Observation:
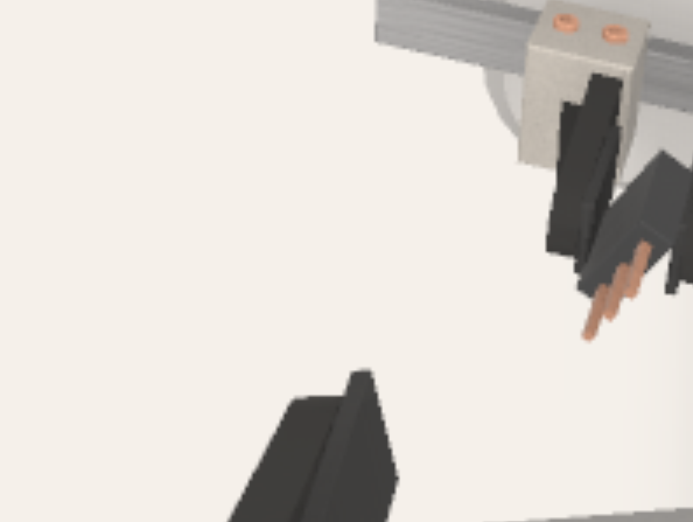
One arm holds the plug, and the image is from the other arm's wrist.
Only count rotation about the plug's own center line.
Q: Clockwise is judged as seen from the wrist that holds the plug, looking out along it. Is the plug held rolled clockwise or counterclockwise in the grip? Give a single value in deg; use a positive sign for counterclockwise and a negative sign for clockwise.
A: +28

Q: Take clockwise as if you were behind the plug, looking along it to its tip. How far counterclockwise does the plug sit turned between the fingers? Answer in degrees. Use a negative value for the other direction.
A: +28
